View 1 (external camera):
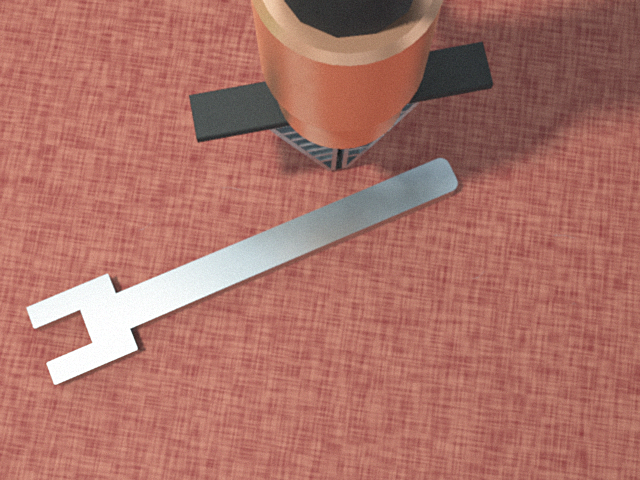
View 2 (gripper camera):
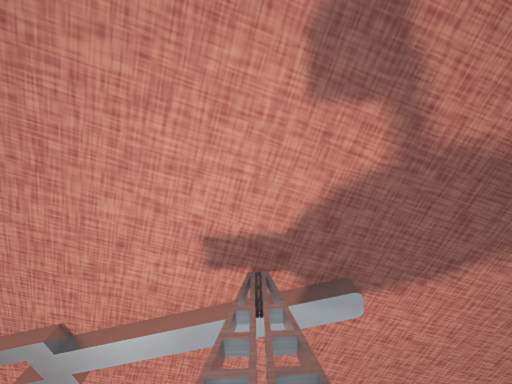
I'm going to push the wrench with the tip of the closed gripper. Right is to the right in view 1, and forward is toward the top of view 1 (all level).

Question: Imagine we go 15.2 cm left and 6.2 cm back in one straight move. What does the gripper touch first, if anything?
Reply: Nothing
